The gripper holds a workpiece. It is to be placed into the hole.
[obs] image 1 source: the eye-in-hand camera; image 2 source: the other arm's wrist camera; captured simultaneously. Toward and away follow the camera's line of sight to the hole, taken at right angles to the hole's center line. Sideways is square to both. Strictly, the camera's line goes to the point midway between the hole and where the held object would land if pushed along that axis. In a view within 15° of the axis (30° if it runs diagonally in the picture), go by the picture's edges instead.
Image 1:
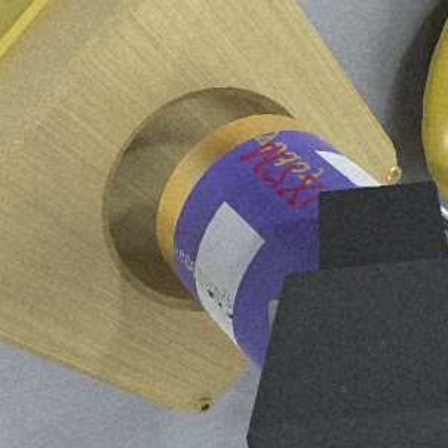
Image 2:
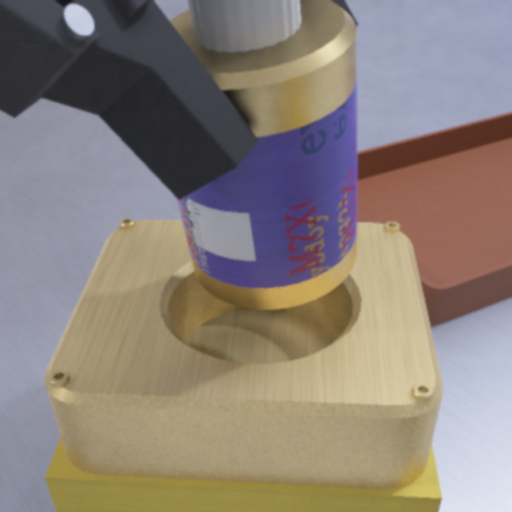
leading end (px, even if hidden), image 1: x=246, y=204
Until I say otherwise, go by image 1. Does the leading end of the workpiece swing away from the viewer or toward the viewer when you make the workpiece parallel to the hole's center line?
away
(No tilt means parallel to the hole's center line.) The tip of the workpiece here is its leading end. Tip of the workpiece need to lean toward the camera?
No
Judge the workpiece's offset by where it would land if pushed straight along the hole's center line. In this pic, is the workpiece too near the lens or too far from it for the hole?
Too near
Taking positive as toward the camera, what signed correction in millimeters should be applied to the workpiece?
-3.1 mm
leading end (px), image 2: x=274, y=257
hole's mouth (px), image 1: x=222, y=208
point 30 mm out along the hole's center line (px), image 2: x=258, y=192
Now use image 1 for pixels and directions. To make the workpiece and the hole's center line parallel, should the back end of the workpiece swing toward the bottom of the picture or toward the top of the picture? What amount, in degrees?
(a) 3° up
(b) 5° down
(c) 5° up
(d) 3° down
c
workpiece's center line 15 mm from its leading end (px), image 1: x=286, y=242
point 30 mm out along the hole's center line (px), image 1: x=297, y=267
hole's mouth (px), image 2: x=259, y=296
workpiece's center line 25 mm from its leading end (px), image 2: x=264, y=173
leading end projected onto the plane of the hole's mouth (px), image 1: x=223, y=187
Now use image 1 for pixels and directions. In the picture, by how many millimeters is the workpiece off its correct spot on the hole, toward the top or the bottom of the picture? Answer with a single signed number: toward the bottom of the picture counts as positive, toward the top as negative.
-3.9 mm
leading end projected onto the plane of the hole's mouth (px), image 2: x=274, y=289
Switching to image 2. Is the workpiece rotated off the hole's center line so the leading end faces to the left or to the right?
right
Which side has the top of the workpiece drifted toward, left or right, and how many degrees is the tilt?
Left, 5°
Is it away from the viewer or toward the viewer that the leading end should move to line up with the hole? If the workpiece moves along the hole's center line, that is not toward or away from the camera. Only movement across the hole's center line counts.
toward
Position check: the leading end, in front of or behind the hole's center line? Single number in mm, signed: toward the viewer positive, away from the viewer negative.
-3.2
